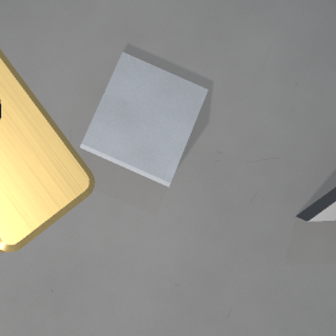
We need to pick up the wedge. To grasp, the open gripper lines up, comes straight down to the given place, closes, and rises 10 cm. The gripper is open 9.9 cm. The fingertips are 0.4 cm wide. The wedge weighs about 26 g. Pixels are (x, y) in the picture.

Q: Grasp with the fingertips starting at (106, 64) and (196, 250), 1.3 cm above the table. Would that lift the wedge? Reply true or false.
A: false
